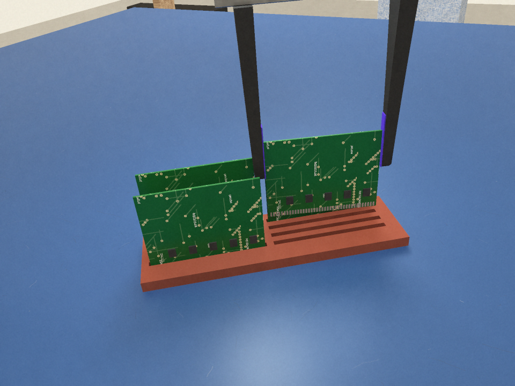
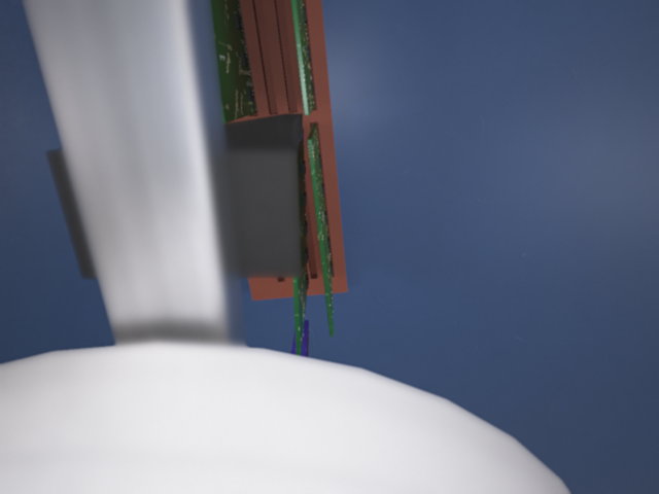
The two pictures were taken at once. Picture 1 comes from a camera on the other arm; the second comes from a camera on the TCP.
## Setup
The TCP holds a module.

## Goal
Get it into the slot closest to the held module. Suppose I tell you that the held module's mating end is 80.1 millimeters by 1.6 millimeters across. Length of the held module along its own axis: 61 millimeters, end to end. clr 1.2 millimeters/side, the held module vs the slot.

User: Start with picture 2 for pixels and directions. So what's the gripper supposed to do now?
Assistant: Twist the module 5.3 degrees counterclockwise, as seen from its tail end. Then slide it straight in.
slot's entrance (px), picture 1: (322, 218)
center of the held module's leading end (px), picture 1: (322, 210)
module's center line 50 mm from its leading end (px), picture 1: (322, 150)
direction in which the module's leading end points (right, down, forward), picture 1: [0.07, 0.83, 0.55]
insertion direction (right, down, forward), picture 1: [0.07, 0.83, 0.55]
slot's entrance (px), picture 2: (305, 207)
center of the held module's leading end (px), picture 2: (304, 211)
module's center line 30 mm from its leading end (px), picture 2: (300, 233)
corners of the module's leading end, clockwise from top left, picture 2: (300, 130), (303, 130), (307, 280), (304, 280)
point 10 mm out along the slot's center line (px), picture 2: (304, 213)
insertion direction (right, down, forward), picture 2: [-0.02, -0.38, 0.92]
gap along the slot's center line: 7.5 mm
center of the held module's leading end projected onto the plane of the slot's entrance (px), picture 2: (305, 206)
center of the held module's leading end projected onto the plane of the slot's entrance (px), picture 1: (322, 219)

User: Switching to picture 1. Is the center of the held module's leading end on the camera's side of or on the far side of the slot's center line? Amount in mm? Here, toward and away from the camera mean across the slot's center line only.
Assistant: camera's side, 0.2 mm

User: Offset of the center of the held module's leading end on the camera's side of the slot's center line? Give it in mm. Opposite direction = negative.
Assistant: 0.2
